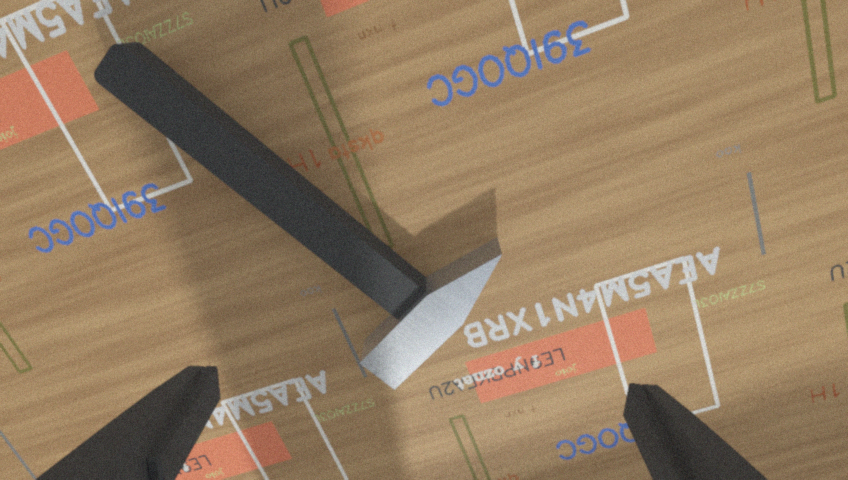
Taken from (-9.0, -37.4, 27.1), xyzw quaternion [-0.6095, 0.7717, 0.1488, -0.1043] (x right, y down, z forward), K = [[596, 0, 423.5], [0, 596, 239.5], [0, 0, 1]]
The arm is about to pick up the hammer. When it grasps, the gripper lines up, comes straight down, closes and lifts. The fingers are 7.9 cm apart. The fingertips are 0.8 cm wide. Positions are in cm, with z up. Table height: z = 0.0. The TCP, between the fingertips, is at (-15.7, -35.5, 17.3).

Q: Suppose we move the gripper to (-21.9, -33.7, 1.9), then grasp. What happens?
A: It's held firmly, and lifts cleanly.
